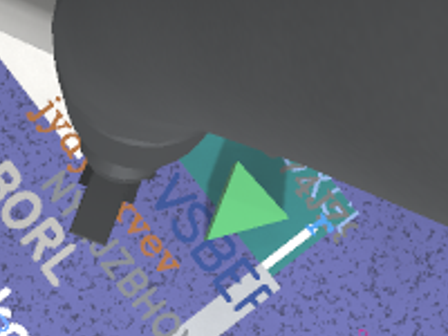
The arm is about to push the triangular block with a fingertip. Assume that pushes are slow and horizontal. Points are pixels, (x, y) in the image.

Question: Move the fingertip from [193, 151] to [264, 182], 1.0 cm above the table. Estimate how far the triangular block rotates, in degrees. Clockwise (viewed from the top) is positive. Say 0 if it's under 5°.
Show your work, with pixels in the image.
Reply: In the image, it goes mostly right.
The center of mass is at [242, 207].
The push's line passes above the center of mass.
Pushing right, above the center of mass, turns it clockwise.
Answer: 54
